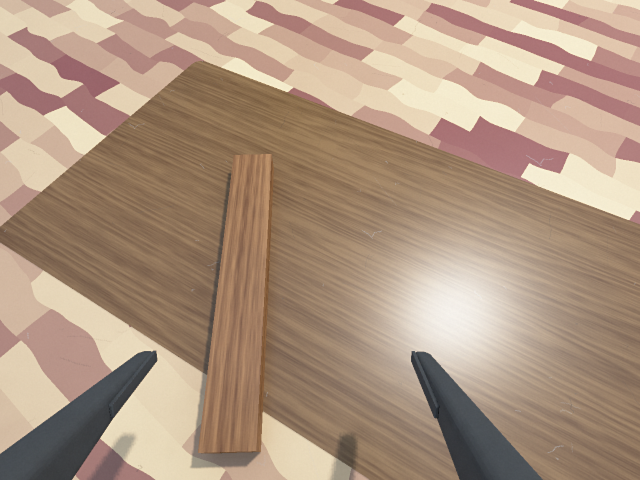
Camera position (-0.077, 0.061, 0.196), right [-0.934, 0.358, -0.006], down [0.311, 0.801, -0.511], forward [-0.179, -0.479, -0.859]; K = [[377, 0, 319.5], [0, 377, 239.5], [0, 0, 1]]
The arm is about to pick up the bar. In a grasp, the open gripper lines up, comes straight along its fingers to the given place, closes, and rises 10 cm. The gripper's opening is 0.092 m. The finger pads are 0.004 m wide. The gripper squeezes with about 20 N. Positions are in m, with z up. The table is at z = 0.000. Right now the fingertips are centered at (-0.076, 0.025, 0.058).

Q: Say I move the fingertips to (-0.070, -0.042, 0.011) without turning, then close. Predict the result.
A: It's held firmly, and lifts cleanly.

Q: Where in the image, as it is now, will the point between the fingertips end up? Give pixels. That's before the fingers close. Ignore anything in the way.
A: (242, 265)

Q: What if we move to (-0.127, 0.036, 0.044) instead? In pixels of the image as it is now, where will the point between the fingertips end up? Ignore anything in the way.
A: (415, 343)
